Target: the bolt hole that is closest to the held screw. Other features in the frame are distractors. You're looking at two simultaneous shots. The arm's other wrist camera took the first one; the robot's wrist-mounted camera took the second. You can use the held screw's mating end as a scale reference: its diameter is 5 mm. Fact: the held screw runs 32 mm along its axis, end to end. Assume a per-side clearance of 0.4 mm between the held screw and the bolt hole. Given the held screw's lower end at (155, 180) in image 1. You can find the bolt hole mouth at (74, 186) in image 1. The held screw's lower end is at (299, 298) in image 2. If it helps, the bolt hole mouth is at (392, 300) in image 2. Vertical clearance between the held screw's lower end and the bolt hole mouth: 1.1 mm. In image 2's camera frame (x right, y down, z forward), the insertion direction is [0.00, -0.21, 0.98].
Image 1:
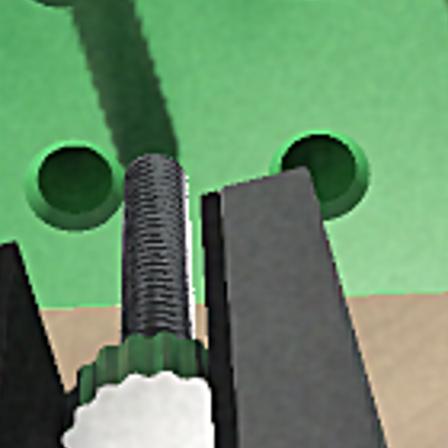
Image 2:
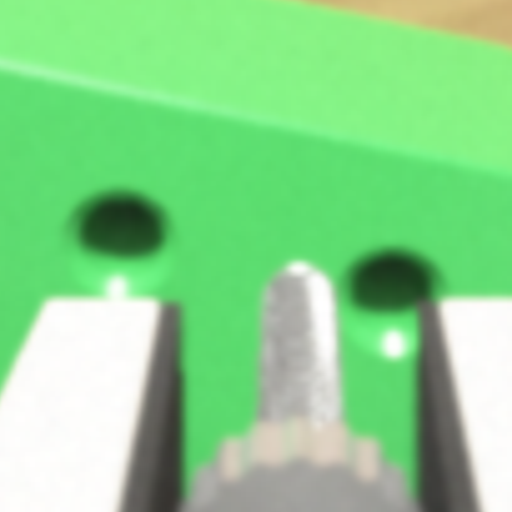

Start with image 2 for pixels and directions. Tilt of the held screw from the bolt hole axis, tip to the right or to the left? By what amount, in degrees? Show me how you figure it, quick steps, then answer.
Tip at (299, 298)
20 mm back along its center line: (299, 446)
If it were straight, that would be at (299, 446)
The difference has a component of 0.0 px to the right
At about 18.19 px/mm, that's 0.0 / 18.19 = 0.0 mm
Its tail end leans asin(0.0 / 20) = 0° that way
=> 0°
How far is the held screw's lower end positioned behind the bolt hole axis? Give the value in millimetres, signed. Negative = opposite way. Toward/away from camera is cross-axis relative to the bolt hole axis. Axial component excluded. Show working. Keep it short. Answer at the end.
Image 2: tip at (299, 298), bolt hole at (392, 300)
Image 1: tip at (155, 180), bolt hole at (74, 186)
Let g be the gap along the axis, d the offset away from image 2's camera, and s the offset to the right in image 2
s ≈ -6.2 mm
In image 2 it looks -0.9 mm out along the axis: 0.4 g + 0.91 d + 0.06 s = -0.9
In image 1 it looks -0.7 mm out along the axis: 0.5 g - 0.8 d + 0.34 s = -0.7
Solving: g = 1.1 mm, d = -1.1 mm
=> -1.1
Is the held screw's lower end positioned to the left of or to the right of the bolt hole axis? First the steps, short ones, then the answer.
Tip at (299, 298), bolt hole at (392, 300)
Gap along the axis ≈ 1.1 mm
Pushed straight in, it lands at (299, 292)
Its miss has a component of 91.4 px to the left
Scale that way ≈ 14.82 px/mm
Offset = 91.4 / 14.82 = 6.2 mm
=> left
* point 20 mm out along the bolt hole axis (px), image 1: (65, 343)
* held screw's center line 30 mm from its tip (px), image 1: (159, 437)
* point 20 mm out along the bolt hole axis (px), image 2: (411, 446)
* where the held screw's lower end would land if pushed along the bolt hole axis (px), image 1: (155, 173)
